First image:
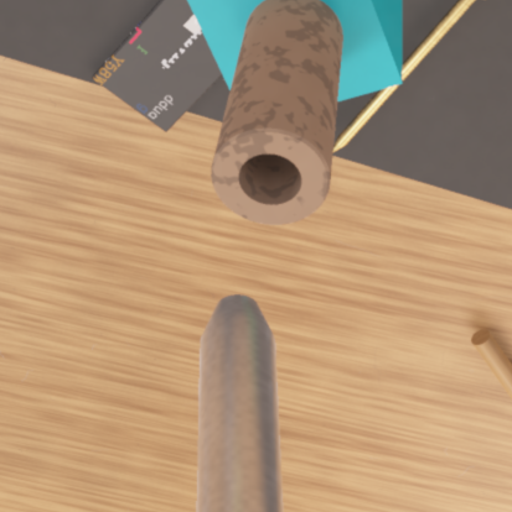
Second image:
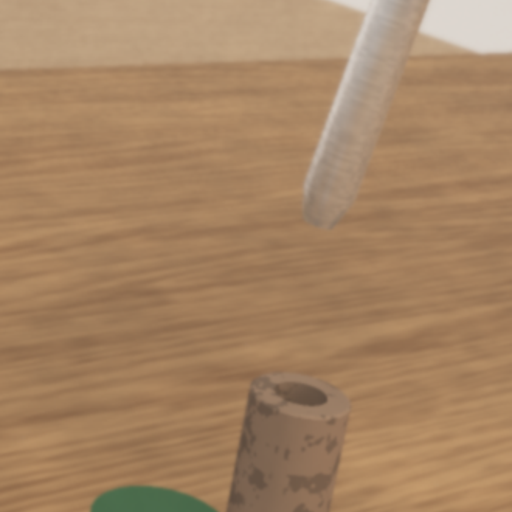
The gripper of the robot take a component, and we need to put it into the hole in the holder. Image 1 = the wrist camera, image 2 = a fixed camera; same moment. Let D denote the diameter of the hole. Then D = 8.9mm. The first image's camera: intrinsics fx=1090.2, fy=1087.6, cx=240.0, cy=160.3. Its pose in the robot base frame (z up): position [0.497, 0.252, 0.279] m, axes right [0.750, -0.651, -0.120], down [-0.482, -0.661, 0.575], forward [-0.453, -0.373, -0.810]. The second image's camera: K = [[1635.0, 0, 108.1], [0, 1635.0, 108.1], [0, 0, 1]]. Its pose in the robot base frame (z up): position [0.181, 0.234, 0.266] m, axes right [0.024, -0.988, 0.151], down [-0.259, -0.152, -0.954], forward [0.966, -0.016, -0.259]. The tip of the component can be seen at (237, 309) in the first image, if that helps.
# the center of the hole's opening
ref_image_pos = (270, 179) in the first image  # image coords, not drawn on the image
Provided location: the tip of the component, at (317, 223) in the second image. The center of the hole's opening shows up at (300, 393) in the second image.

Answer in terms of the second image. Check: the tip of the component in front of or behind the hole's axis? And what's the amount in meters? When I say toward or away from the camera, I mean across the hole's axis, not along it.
Behind, 0.0004 m
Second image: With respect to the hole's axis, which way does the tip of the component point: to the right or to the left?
Left
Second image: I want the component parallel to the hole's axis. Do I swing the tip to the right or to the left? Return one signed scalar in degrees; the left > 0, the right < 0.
-8.8
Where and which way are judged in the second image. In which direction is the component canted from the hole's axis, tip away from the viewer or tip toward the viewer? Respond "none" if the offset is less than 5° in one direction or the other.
none
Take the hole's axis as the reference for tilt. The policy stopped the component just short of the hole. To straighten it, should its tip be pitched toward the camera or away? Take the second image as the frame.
Its tip should be pitched away from the camera.
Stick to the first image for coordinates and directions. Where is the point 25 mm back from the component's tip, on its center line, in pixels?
(239, 499)
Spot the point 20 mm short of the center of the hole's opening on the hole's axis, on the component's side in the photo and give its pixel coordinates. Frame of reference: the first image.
(254, 273)
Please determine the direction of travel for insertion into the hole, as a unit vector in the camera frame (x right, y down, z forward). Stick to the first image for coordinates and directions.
[0.12, -0.57, 0.81]
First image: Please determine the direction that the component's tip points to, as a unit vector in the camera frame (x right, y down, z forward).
[-0.01, -0.66, 0.75]
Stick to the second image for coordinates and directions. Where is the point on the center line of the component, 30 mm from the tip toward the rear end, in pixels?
(382, 48)
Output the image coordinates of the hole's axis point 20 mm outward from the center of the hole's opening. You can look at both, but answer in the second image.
(323, 281)
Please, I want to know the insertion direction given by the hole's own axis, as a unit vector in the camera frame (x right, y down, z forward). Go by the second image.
[-0.15, 0.95, 0.26]
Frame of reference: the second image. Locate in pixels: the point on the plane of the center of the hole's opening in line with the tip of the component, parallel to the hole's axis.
(285, 389)
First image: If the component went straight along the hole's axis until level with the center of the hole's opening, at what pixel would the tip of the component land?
(263, 164)
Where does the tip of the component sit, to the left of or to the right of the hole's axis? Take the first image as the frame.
Left
